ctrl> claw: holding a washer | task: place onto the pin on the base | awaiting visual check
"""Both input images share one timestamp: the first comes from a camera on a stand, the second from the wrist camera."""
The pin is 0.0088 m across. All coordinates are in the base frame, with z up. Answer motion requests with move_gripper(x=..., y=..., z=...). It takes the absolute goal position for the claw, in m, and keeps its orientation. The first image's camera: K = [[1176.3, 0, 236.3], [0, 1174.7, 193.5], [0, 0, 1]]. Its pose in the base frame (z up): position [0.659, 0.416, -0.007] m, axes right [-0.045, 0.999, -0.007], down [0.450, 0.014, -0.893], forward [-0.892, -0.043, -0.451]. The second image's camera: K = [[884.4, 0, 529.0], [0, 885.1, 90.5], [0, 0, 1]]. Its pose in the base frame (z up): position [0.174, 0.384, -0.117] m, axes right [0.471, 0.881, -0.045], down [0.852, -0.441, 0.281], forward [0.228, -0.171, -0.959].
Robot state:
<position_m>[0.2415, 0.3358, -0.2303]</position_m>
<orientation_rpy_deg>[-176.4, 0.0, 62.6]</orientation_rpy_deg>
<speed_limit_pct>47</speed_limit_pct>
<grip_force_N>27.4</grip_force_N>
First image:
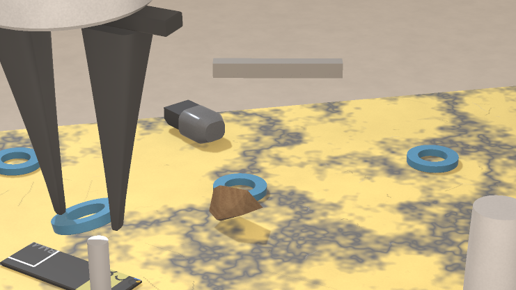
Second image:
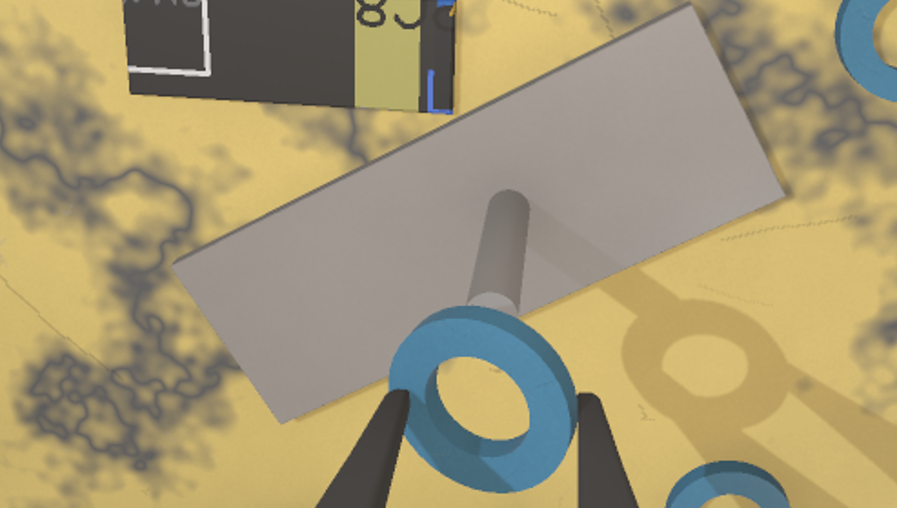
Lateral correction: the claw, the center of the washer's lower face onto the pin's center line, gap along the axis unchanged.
move_gripper(x=0.2364, y=0.3382, z=-0.2303)
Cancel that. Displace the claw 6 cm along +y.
move_gripper(x=0.2415, y=0.3958, z=-0.2303)
